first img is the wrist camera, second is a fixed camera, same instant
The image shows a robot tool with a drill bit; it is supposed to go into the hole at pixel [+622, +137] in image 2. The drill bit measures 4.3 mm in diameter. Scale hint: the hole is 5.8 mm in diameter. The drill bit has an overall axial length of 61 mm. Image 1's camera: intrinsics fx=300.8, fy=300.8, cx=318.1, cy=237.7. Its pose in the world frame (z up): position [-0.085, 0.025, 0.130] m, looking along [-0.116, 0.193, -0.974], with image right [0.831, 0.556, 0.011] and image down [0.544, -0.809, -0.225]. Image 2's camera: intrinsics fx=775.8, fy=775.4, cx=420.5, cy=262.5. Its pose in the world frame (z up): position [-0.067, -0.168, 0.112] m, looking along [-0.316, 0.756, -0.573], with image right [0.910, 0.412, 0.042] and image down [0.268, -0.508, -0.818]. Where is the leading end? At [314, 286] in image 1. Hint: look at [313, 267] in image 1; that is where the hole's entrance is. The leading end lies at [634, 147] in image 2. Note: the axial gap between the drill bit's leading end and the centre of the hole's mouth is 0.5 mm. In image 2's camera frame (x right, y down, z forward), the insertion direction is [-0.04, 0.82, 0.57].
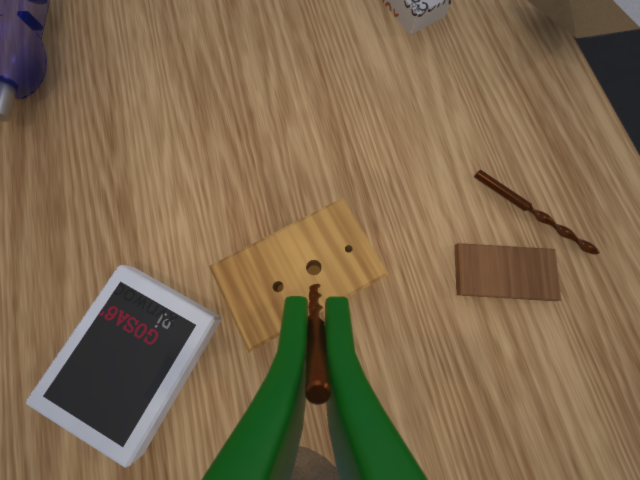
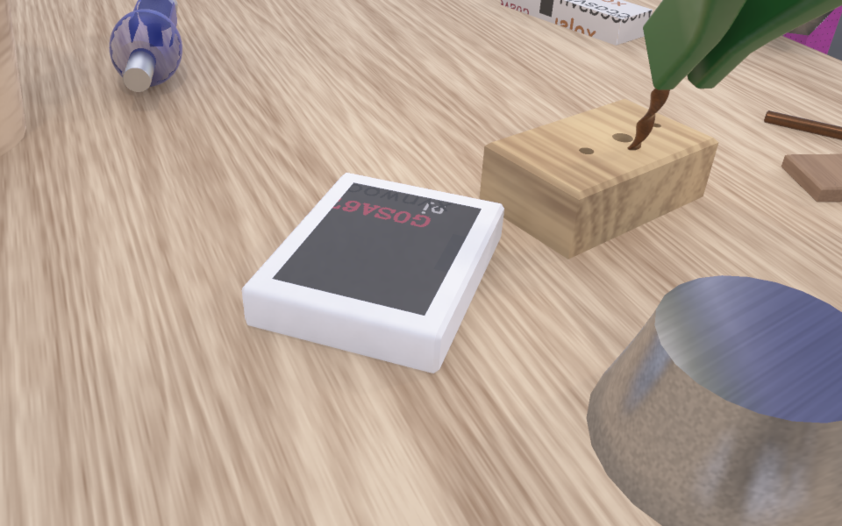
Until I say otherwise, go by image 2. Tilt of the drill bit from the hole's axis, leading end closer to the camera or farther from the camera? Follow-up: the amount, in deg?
farther, 18°
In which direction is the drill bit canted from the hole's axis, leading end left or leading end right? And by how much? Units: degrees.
left, 10°
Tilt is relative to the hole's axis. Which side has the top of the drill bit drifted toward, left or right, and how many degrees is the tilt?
Right, 10°
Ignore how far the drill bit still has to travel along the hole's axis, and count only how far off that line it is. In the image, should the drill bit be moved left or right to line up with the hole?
Left
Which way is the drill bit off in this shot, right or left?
It's off to the right.
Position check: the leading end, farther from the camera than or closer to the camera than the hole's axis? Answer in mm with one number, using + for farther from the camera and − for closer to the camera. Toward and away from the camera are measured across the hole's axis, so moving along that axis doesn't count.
-6.1
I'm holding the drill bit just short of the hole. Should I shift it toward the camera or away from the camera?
I should shift it away from the camera.
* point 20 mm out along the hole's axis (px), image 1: [313, 258]
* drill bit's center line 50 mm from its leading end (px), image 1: [317, 360]
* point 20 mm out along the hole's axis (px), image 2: [637, 68]
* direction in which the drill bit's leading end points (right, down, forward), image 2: [-0.11, 0.57, 0.82]
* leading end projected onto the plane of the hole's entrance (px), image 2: [633, 149]
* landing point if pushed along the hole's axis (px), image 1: [314, 286]
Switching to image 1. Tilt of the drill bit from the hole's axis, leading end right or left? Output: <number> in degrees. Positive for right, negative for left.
-1
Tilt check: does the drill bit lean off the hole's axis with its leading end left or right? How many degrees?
left, 1°
